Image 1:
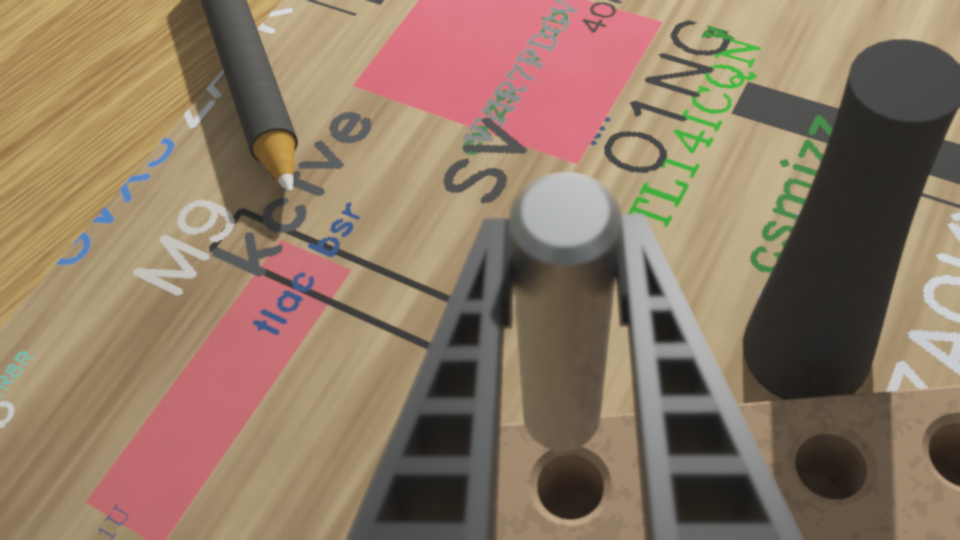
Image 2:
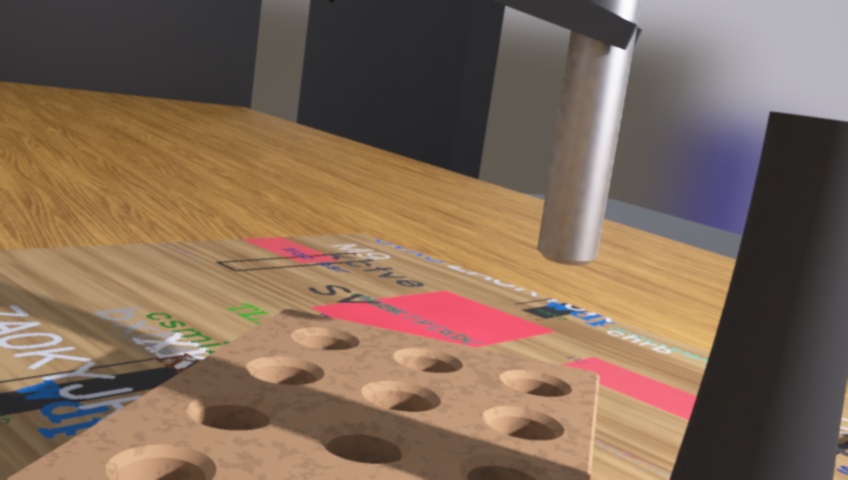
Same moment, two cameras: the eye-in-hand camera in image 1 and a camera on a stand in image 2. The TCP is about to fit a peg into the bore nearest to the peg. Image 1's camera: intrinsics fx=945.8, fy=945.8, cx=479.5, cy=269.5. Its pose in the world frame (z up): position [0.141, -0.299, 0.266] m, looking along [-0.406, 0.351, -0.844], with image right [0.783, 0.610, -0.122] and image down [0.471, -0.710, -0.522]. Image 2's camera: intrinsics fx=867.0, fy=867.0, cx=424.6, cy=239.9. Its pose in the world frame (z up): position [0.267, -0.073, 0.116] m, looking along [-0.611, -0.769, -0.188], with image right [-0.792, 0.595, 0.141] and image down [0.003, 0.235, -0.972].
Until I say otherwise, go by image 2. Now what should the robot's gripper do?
Swing the peg's tail end 3° to the far side, pivoting on its bottom. Shift the peg 2.3 mm left. Then slide it straight in.
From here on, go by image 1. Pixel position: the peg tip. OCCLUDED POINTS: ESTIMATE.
(561, 417)
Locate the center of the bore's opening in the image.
(569, 484)
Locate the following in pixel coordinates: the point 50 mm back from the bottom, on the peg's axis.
(563, 308)
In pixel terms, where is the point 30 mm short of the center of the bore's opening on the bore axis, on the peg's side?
(564, 440)
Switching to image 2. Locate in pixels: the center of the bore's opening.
(535, 382)
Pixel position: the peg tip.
(565, 259)
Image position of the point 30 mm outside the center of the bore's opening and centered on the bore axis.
(553, 284)
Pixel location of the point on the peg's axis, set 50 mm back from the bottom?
(594, 81)
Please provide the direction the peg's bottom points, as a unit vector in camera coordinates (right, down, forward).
[-0.12, 0.96, 0.24]
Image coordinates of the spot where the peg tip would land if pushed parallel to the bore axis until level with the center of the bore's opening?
(543, 384)
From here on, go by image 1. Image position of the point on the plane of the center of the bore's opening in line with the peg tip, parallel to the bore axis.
(569, 475)
